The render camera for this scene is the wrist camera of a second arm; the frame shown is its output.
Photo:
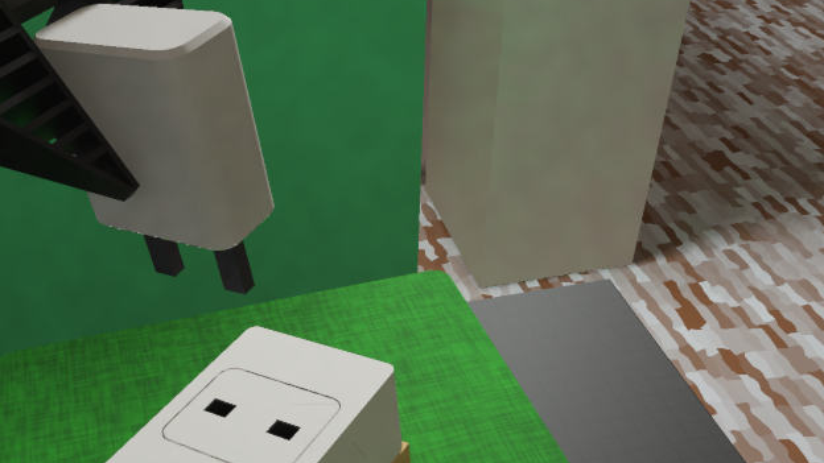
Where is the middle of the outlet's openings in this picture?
(251, 418)
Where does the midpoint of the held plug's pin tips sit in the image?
(204, 280)
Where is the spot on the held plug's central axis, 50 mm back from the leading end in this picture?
(146, 89)
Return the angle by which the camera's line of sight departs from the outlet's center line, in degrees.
50°
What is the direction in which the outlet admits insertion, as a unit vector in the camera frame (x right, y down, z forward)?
[0.12, 0.79, 0.60]
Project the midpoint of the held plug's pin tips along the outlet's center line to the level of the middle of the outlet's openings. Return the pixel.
(240, 420)
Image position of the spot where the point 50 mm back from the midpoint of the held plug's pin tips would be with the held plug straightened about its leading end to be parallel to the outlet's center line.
(155, 85)
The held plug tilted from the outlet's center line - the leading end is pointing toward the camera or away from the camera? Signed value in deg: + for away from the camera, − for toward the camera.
1
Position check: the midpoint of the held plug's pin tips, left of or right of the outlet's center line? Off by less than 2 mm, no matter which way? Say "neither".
Left
